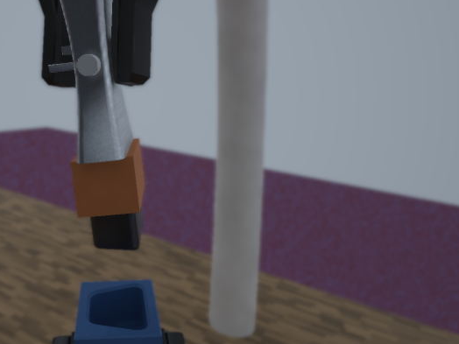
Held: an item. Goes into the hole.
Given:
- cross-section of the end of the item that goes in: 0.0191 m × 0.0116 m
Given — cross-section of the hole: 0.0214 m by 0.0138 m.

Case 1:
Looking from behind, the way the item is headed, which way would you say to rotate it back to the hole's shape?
Counterclockwise.

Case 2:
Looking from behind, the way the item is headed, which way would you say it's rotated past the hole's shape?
Clockwise.

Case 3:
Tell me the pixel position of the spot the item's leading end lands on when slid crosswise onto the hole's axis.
x=115, y=242

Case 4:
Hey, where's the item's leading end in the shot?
x=119, y=237

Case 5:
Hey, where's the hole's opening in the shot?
x=117, y=305

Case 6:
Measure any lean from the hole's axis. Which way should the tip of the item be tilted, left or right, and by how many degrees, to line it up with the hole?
Left, 5 degrees

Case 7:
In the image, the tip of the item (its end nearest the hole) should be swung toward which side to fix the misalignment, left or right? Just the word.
left

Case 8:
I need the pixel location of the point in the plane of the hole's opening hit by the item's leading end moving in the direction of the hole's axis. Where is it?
x=120, y=299

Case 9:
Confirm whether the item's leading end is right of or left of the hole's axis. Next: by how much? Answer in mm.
1.0 mm right

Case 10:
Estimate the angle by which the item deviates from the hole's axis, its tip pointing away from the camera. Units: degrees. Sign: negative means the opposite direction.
-1

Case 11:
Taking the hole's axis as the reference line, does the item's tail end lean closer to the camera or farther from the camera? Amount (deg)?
1 degree farther

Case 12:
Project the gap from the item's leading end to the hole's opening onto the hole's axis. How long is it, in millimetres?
16.0 mm

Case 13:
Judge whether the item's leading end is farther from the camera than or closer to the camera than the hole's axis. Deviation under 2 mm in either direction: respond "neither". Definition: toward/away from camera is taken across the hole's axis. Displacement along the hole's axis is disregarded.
Farther

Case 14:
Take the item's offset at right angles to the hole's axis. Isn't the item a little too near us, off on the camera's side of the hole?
No

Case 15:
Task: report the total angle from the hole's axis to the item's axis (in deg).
5
